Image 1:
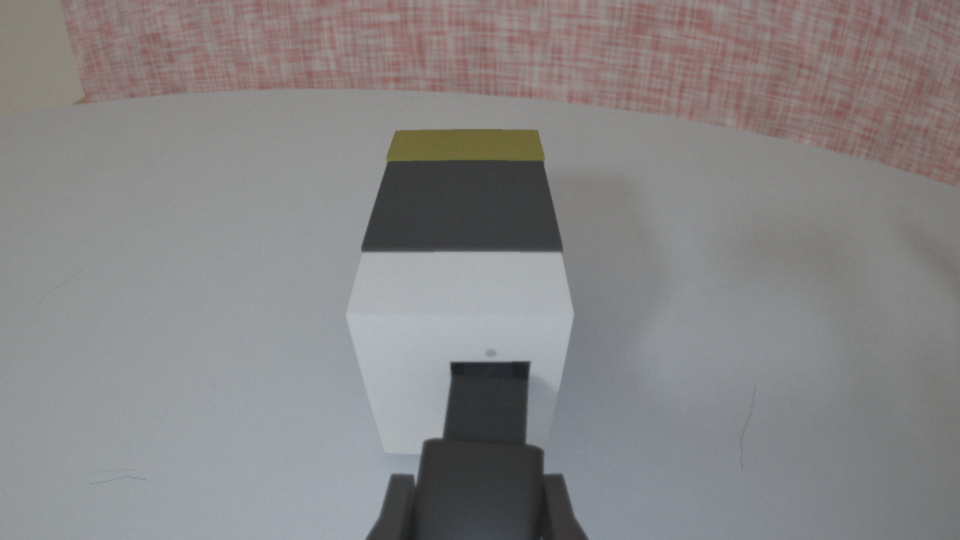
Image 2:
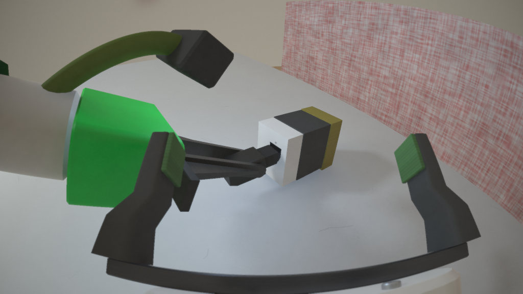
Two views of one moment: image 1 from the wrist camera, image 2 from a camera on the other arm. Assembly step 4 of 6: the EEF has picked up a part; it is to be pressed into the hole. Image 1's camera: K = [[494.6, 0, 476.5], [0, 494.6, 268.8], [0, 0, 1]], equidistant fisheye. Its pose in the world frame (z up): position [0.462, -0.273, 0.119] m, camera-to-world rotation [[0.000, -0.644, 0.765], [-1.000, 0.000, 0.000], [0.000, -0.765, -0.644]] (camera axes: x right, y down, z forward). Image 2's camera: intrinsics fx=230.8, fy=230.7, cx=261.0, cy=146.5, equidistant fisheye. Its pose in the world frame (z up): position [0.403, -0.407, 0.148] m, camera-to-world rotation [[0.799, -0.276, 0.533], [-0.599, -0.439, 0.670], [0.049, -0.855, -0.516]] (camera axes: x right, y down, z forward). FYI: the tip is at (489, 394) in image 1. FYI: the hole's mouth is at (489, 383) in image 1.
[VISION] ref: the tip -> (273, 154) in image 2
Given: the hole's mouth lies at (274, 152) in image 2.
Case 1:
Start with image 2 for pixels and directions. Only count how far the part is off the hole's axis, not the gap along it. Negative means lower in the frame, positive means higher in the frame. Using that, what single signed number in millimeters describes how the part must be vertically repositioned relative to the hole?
+1.7 mm
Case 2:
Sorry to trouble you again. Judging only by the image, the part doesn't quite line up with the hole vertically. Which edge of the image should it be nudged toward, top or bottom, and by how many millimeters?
Top, 1.7 mm
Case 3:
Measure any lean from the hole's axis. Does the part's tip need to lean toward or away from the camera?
It needs to lean away from the camera.
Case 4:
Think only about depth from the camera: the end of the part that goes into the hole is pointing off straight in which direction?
Toward the camera
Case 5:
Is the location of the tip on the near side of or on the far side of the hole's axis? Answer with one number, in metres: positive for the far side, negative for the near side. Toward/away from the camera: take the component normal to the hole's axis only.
0.0015
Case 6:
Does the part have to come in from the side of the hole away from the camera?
Yes
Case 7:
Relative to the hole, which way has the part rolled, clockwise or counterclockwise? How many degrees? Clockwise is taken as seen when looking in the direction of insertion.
Counterclockwise, 0.6 degrees
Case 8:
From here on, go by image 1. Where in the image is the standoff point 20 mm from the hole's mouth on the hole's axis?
(491, 469)
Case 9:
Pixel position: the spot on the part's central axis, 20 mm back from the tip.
(481, 483)
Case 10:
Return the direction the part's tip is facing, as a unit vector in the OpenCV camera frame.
[0.09, -0.71, 0.70]
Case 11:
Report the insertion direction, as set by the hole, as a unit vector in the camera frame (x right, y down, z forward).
[0.00, -0.64, 0.76]
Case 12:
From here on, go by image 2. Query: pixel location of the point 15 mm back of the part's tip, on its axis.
(259, 160)
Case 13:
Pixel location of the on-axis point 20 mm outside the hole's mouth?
(257, 158)
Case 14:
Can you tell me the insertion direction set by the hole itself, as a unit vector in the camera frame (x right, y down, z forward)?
[0.80, -0.28, 0.53]
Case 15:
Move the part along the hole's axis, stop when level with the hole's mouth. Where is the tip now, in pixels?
(274, 154)
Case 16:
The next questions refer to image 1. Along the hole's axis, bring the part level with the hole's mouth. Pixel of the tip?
(489, 389)
